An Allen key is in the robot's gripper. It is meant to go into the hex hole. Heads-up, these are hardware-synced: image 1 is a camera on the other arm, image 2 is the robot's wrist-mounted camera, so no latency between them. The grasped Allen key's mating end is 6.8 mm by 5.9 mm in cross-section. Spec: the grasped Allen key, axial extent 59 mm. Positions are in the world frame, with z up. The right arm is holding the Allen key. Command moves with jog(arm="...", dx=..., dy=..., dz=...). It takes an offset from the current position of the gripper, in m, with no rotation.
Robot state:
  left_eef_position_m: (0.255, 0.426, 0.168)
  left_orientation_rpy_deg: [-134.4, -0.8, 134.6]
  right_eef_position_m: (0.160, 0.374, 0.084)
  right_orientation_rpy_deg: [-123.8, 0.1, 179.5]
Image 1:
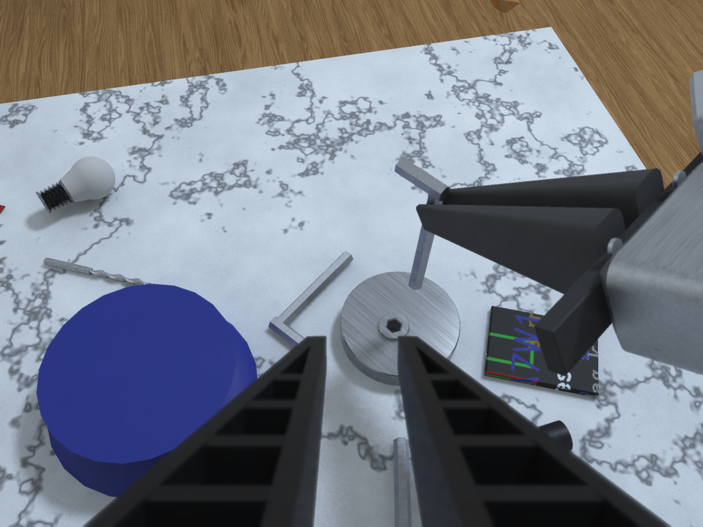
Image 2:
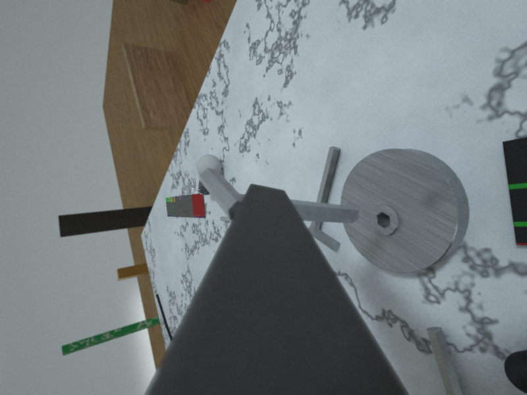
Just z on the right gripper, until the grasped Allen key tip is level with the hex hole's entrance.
jog(arm="right", dx=0.000, dy=0.000, dz=-0.029)
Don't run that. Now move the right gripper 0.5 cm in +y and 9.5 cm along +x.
jog(arm="right", dx=0.095, dy=0.005, dz=0.000)
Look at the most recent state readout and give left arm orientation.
[-134.4, -0.8, 134.6]
